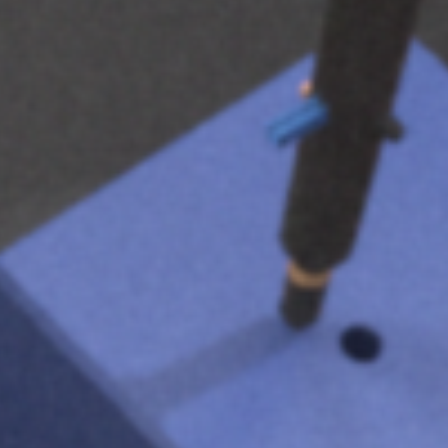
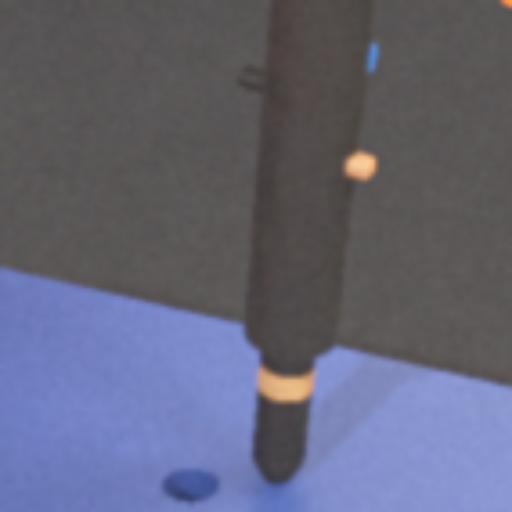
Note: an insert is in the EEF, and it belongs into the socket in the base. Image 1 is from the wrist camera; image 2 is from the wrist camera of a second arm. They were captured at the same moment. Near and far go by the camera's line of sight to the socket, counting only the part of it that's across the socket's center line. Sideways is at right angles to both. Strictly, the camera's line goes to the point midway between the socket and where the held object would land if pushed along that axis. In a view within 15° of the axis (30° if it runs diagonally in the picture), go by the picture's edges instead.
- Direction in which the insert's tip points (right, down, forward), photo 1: [-0.10, 0.43, 0.90]
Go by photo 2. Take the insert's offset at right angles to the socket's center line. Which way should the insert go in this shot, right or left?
It should go left.
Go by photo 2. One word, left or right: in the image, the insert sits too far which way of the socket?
right
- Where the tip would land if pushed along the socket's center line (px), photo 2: [276, 477]
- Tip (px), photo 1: [297, 320]
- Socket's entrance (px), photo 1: [361, 343]
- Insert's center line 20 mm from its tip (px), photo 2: [300, 231]
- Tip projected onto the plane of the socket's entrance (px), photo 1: [296, 321]
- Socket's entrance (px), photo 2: [190, 484]
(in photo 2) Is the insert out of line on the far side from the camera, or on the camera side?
On the far side from the camera, 0.7 mm.
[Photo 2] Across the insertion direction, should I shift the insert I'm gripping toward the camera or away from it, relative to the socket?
I should shift it toward the camera.
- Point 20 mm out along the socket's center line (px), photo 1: [423, 209]
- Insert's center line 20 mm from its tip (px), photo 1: [332, 176]
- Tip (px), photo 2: [276, 475]
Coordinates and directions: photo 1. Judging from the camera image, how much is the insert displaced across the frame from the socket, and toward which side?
6.3 mm toward the left
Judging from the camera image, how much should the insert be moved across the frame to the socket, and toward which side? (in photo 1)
6.3 mm toward the right
